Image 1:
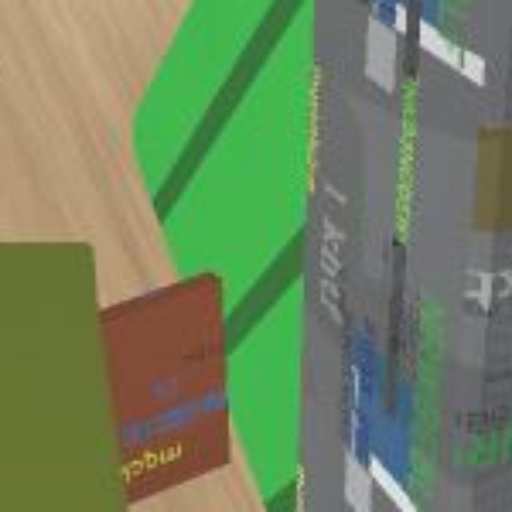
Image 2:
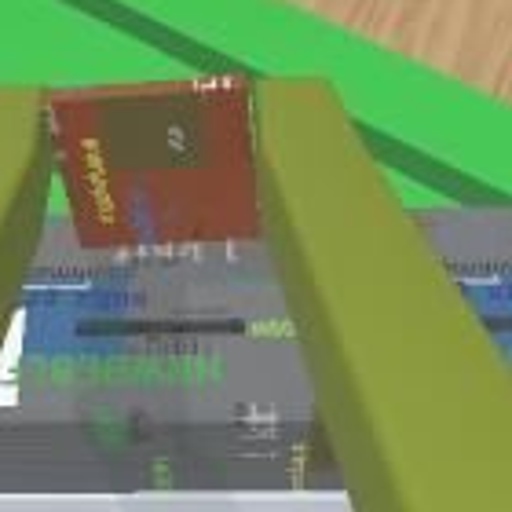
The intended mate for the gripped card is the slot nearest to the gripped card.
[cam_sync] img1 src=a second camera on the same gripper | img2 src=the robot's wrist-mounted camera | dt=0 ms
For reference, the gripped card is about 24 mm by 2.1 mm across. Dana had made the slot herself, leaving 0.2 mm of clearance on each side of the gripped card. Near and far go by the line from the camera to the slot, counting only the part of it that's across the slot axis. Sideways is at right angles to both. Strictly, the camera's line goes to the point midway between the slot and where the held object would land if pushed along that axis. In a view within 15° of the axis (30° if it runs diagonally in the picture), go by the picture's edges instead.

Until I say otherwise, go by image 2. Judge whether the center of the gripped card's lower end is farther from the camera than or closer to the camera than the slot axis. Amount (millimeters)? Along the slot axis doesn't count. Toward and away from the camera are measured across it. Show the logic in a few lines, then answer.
Image 2: leading end at [170, 237], slot at [159, 327]
Image 1: leading end at [222, 367], slot at [394, 330]
Let g be the gap along the axis, d the offset away from image 2's camera, and s the offset to the right in image 2
s ≈ 2.6 mm
In image 2 it looks 11.2 mm out along the axis: 0.54 g + 0.84 d - 0.01 s = 11.2
In image 1 it looks 19.1 mm out along the axis: 0.88 g + 0.38 d - 0.28 s = 19.1
Solving: g = 23.2 mm, d = -1.6 mm
=> 1.6 mm closer
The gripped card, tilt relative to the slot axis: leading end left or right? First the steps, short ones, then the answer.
Leading end at [170, 237]
30 mm back along its center line: [145, 98]
If it were straight, that would be at [158, 84]
The difference has a component of 14.5 px left
At about 8.47 px/mm, that's 14.5 / 8.47 = 1.7 mm
Its rear end leans asin(1.7 / 30) = 3° that way, so its leading end points right
=> right
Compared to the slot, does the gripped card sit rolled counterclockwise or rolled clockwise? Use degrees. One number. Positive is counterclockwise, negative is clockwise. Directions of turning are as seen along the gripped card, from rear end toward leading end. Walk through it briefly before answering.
Across its leading end, its midline runs from [81, 243] to [260, 232]
Matched to the slot, that would run from [81, 241] to [261, 233]
So it's rolled about 1° counterclockwise
=> 1
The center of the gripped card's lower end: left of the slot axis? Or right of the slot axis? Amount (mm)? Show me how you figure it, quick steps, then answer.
Leading end at [170, 237], slot at [159, 327]
Gap along the axis ≈ 23.2 mm
Pushed straight in, it lands at [178, 335]
Its miss has a component of 17.8 px right
Scale that way ≈ 6.91 px/mm
Offset = 17.8 / 6.91 = 2.6 mm
=> 2.6 mm right
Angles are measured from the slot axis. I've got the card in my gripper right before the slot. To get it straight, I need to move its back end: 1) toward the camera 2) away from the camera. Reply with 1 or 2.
2
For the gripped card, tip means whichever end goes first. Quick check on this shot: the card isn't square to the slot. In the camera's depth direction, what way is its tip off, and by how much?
Away from the camera, 4°
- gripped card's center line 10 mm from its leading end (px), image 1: [142, 398]
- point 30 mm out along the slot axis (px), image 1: [161, 396]
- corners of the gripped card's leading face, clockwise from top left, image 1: [212, 269], [223, 279], [231, 462], [221, 451]
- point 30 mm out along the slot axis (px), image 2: [147, 197]
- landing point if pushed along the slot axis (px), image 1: [402, 317]
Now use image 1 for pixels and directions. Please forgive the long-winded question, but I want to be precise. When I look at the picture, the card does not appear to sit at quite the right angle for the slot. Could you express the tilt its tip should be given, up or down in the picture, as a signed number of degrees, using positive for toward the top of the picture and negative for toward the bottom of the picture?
-5°
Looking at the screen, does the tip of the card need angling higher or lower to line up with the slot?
Lower
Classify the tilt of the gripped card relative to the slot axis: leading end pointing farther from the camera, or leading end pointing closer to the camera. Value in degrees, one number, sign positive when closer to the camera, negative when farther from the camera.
-1
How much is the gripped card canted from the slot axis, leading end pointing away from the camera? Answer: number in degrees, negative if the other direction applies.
1
